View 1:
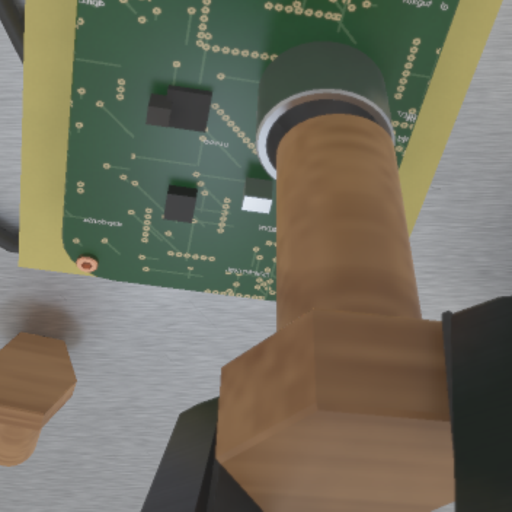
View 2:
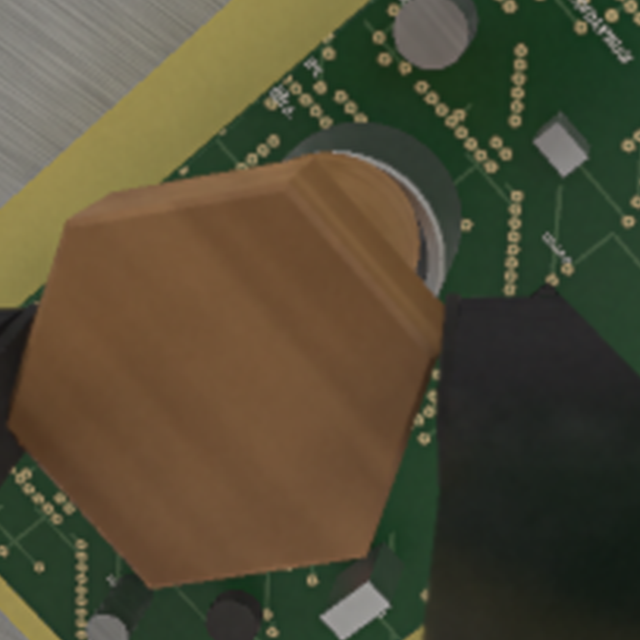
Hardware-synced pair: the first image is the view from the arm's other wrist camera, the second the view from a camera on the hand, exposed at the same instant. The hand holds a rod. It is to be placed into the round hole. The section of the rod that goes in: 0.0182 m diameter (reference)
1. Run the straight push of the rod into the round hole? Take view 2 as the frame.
Not yet. Swing the rod's tail end 3° left and 5° toward the bottom of the picture, pivoting on its leading end. Shift the rod 0.6 mm right and 1.8 mm toward the bottom of the picture. Then push it straight in.
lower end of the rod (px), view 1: (335, 155)
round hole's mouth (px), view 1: (325, 146)
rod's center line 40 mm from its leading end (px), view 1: (357, 431)
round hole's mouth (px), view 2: (338, 255)
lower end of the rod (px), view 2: (329, 242)
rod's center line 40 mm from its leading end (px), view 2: (231, 372)
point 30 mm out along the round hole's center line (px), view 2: (254, 377)
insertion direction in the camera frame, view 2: [0.12, -0.23, 0.97]
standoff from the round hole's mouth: 1.0 mm
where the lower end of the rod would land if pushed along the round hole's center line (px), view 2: (331, 238)
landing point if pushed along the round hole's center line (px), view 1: (335, 151)
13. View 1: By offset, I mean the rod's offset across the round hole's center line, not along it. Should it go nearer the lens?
Yes
